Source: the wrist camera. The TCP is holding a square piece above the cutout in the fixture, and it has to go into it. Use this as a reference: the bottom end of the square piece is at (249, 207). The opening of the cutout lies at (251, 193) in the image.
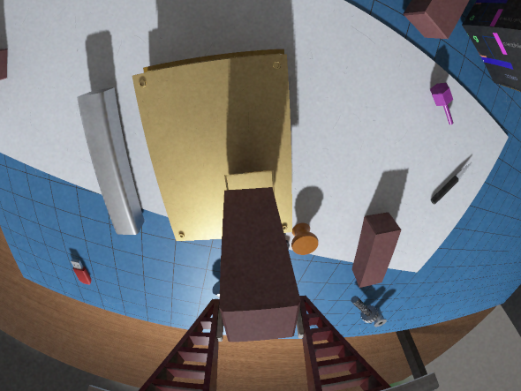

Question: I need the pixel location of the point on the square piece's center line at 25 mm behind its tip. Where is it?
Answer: (252, 235)
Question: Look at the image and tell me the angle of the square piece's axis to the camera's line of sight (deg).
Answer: 35
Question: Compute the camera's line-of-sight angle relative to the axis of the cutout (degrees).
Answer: 32
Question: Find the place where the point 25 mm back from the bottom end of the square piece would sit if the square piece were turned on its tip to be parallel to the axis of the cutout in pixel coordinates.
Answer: (250, 235)
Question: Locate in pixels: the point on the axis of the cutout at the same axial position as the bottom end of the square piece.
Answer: (251, 202)
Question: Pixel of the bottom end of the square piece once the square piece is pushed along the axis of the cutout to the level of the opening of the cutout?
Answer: (248, 197)
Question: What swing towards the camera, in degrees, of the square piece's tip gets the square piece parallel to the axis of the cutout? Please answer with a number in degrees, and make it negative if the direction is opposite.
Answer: 0
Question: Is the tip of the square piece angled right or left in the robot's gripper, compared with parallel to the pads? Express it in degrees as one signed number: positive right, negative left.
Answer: -3
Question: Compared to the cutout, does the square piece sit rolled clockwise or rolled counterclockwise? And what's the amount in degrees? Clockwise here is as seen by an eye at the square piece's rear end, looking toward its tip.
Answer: 3° clockwise
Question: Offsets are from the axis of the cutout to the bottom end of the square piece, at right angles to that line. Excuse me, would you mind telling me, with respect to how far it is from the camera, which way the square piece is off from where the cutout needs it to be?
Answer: Too far from the camera
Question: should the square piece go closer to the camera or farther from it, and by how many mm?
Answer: closer to the camera, 3.1 mm
